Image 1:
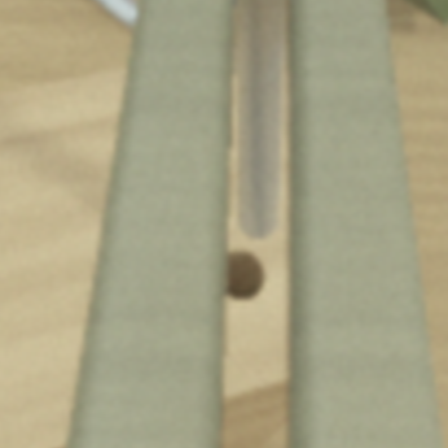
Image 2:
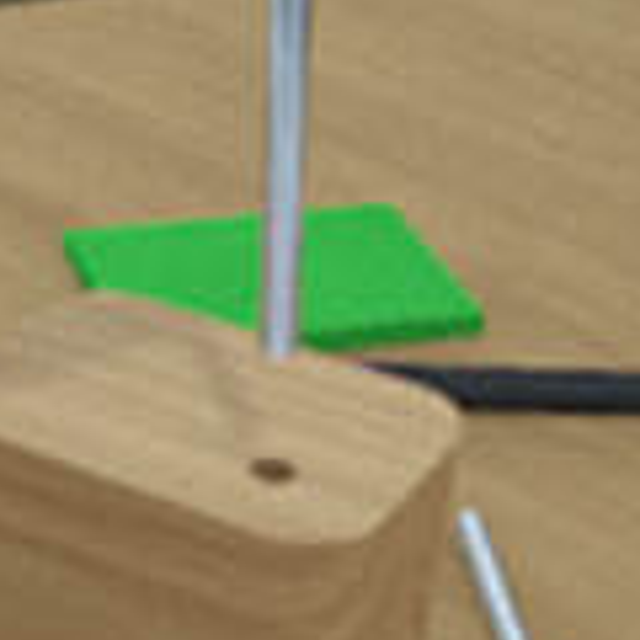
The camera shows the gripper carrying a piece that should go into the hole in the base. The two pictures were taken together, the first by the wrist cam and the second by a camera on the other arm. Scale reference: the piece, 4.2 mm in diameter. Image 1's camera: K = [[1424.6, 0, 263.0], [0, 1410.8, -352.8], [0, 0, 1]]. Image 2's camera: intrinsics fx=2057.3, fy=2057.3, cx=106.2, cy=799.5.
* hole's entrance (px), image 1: (240, 274)
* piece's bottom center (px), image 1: (258, 220)
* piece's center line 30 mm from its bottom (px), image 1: (261, 40)
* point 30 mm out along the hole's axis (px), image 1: (315, 159)
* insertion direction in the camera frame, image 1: [-0.24, 0.67, 0.70]
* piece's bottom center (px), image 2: (279, 351)
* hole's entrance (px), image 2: (272, 471)
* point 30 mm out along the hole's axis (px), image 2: (300, 208)
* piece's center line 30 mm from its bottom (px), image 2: (288, 44)
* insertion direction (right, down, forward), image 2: [-0.04, 0.75, 0.66]
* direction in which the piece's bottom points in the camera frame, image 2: [0.01, 0.90, 0.44]
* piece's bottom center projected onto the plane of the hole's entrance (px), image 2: (267, 463)
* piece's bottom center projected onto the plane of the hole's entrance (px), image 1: (228, 268)
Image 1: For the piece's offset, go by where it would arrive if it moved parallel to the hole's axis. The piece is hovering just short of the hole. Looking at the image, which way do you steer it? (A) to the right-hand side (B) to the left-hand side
A
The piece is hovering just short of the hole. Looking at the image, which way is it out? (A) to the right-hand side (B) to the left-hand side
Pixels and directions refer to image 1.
B
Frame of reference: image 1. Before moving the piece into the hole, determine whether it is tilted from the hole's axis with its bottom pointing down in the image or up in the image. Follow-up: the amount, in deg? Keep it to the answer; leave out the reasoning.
down, 8 degrees
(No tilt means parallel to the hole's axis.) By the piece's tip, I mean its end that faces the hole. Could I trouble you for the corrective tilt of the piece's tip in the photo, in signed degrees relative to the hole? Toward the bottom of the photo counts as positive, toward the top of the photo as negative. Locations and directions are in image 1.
-8°
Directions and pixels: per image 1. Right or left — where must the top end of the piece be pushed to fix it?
It must be pushed to the right.
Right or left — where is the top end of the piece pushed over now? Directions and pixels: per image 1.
It is pushed over to the left.
